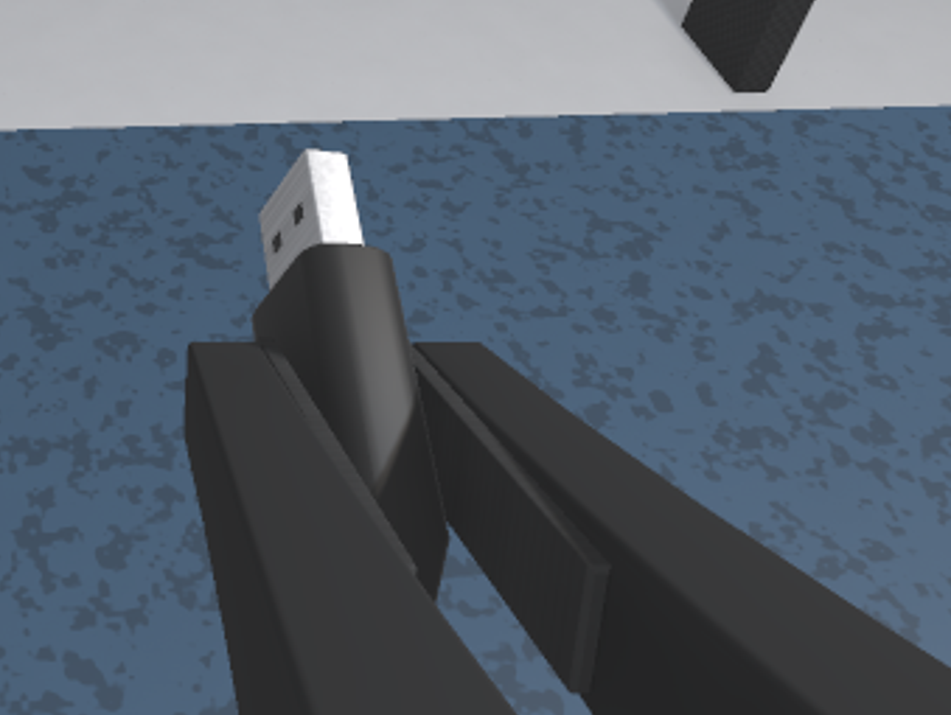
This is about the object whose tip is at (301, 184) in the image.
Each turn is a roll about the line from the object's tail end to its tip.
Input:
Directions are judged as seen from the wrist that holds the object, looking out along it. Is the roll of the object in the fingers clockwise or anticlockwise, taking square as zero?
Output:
Clockwise
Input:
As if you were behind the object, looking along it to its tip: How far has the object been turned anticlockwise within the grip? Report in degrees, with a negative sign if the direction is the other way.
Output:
-11.3
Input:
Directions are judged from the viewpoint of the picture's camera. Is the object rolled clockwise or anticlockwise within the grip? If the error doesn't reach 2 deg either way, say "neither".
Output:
Clockwise
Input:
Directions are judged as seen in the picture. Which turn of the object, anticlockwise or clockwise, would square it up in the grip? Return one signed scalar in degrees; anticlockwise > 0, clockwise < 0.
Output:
11.3
